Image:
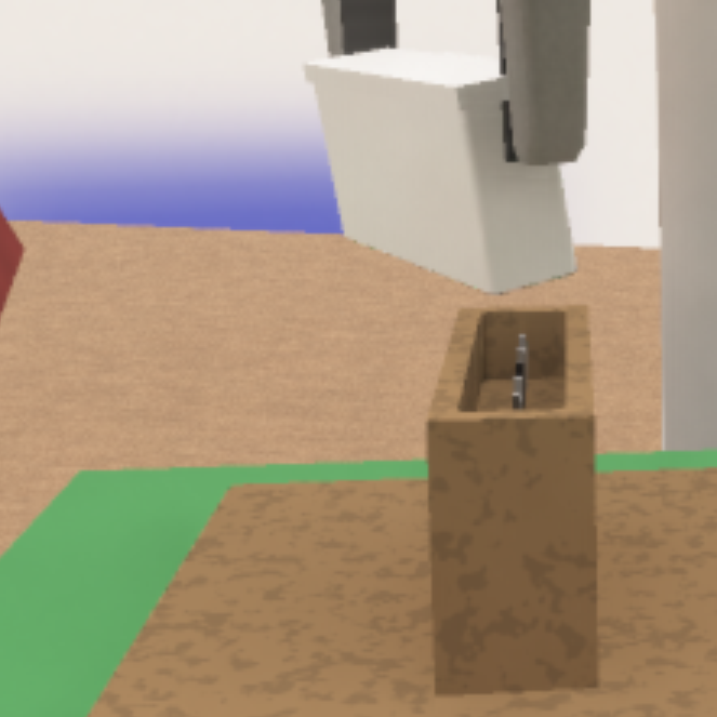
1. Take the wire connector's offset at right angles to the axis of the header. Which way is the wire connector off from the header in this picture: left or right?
left
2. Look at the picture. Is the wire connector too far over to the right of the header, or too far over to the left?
left
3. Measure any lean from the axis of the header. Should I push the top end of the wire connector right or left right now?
Right
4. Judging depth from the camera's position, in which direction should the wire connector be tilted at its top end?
Away from the camera's position
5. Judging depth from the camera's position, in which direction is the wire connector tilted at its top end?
Toward the camera's position
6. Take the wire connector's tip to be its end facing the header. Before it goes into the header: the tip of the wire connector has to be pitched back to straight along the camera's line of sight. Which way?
Toward the lens
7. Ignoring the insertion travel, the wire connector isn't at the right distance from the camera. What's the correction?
Bring it closer to the camera.
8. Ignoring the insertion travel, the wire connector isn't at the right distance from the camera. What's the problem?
It's too far from the camera.
